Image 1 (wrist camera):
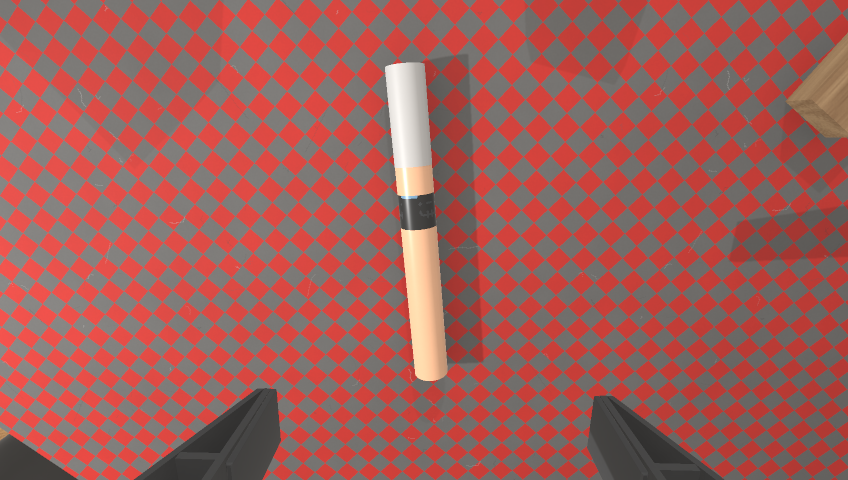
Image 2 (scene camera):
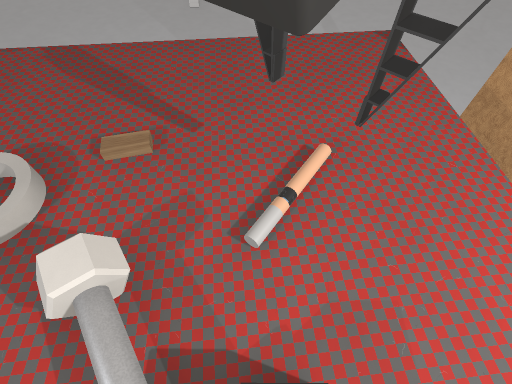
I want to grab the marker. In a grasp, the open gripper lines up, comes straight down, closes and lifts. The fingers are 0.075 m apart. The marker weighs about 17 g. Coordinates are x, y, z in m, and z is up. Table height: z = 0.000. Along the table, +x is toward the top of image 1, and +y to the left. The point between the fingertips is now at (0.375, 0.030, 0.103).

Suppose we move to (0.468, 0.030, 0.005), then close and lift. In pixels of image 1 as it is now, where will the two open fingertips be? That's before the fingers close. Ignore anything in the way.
(342, 64) and (523, 66)

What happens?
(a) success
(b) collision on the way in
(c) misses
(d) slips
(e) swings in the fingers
a

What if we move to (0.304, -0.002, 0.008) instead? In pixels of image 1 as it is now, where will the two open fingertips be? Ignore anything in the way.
(419, 413) and (568, 416)

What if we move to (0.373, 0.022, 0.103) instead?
(313, 424) and (622, 431)

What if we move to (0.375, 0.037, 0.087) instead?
(275, 376) and (543, 382)

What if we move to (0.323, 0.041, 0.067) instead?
(297, 473) and (506, 478)

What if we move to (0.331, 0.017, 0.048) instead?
(369, 419) and (559, 423)

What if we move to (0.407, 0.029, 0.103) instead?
(269, 292) and (607, 299)

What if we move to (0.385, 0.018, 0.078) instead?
(346, 331) and (604, 336)
